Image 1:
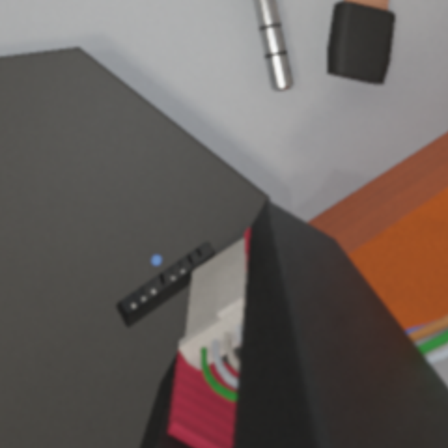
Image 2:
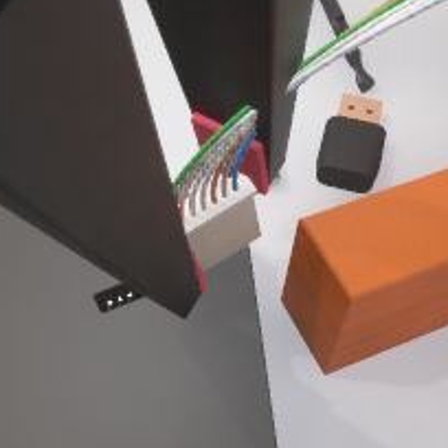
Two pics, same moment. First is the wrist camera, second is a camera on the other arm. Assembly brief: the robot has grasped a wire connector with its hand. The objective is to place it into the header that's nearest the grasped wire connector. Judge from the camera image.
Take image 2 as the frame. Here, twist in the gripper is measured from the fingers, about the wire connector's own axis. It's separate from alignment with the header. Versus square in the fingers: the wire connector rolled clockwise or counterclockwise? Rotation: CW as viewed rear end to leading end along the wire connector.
clockwise
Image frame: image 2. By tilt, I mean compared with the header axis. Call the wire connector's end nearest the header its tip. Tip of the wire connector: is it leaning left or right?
Right.
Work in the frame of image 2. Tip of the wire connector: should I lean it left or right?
Left.
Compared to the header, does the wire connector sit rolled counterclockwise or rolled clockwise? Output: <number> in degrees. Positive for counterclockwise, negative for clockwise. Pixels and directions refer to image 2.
3
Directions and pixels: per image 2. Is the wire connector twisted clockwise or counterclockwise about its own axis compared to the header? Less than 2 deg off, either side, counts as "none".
counterclockwise
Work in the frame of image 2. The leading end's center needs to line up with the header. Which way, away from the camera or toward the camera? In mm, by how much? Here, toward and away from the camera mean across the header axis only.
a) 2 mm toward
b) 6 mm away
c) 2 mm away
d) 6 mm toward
d
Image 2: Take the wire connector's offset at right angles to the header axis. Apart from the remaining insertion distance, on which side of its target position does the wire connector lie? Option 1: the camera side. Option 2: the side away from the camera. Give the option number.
2
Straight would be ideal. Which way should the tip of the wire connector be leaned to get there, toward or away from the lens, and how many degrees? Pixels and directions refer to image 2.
Toward the lens, 15°
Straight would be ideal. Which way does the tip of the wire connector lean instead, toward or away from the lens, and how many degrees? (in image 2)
Away from the lens, 15°
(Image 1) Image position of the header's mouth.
[168, 283]
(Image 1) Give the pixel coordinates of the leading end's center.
[241, 252]
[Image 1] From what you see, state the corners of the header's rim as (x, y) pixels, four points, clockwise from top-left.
[114, 304], [208, 239], [220, 263], [127, 329]
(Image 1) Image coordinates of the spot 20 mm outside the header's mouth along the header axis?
[176, 312]
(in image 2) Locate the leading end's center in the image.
[214, 253]
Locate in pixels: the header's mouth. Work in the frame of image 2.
[144, 285]
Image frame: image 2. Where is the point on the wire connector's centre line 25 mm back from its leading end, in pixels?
[198, 211]
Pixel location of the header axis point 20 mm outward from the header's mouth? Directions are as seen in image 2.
[142, 234]
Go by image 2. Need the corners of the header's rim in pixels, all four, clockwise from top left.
[92, 294], [184, 258], [195, 276], [101, 314]
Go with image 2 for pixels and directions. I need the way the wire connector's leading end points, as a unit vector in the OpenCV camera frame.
[0.16, 0.39, 0.91]
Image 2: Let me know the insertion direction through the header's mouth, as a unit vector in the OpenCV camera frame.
[-0.02, 0.61, 0.79]
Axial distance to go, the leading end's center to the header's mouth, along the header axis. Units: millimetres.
5 mm
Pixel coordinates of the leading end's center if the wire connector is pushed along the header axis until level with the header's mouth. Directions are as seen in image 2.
[213, 266]
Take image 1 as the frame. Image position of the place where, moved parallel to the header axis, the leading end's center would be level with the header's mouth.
[237, 247]
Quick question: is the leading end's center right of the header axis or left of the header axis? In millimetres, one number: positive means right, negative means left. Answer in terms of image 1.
16
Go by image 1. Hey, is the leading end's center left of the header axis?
no
